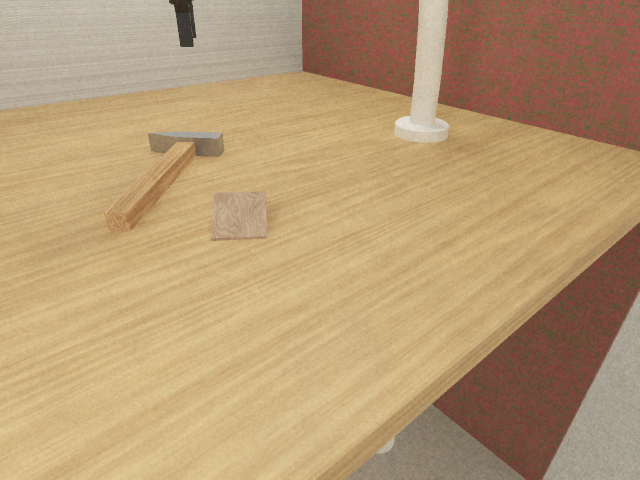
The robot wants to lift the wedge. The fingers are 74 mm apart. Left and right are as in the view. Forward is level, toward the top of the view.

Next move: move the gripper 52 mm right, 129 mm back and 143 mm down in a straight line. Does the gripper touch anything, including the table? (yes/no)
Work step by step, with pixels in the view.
Path of the gripper's tip: (189, 41) to (225, 206)
Height above the table: 159 mm to 16 mm
Nothing is in the way.
Answer: no
